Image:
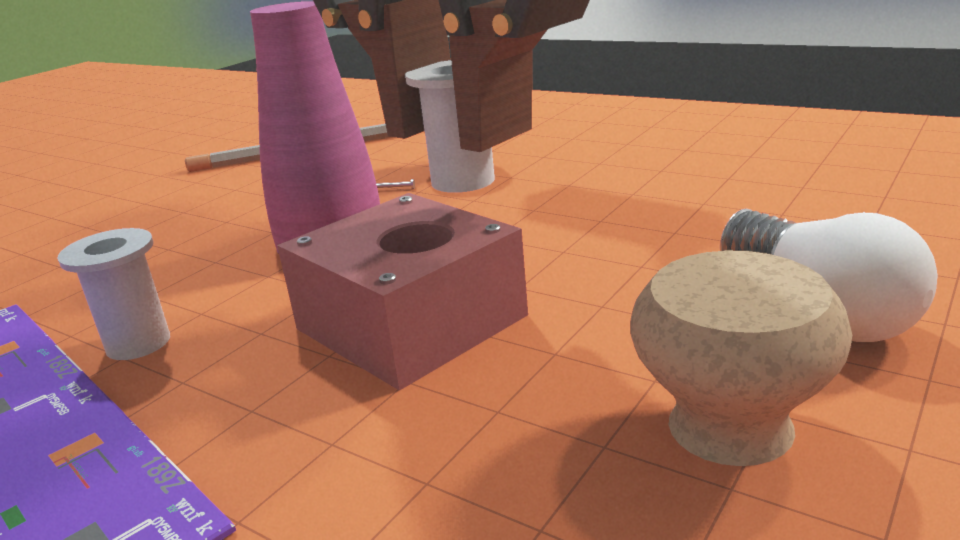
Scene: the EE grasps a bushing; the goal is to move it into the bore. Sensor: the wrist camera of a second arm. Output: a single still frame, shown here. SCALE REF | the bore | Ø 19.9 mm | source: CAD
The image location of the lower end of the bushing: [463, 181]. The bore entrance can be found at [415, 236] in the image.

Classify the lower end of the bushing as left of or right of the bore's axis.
right
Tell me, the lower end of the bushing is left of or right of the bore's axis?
right
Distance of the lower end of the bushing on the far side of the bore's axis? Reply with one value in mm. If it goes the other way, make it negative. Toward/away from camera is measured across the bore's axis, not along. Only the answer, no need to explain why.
14.5
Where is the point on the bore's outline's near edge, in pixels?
[416, 251]
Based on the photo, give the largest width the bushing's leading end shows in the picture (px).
63 px
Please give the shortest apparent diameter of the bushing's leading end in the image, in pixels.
21 px
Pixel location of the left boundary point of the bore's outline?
[379, 241]
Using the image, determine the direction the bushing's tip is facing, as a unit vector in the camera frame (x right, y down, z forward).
[0.09, 0.89, 0.44]
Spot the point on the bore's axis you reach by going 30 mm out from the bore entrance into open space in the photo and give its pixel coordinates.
[400, 128]
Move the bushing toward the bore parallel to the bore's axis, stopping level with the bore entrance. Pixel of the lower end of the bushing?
[466, 210]
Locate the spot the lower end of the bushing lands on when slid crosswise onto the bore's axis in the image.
[411, 205]
